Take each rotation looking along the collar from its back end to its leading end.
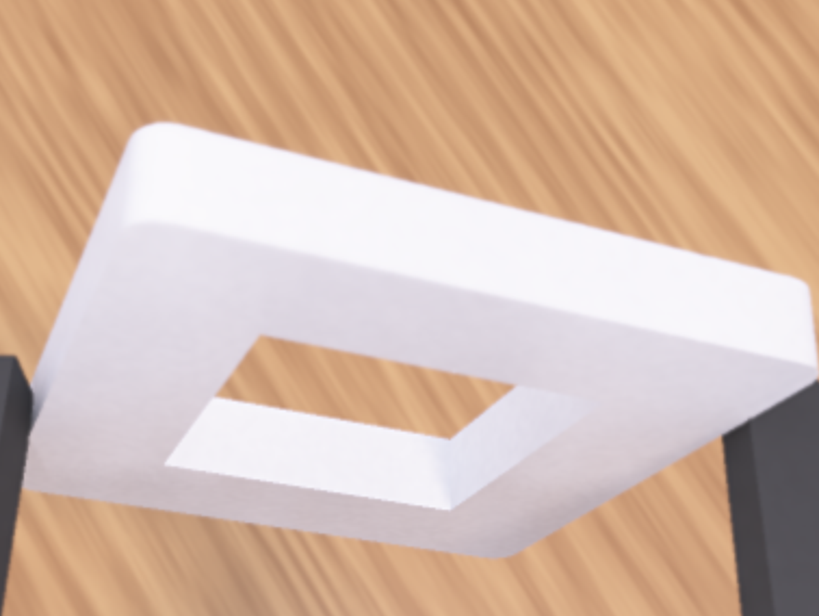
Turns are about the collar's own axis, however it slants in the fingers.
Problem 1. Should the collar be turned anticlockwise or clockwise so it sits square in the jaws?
anticlockwise
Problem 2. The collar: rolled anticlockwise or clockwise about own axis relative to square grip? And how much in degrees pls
clockwise, 22 deg
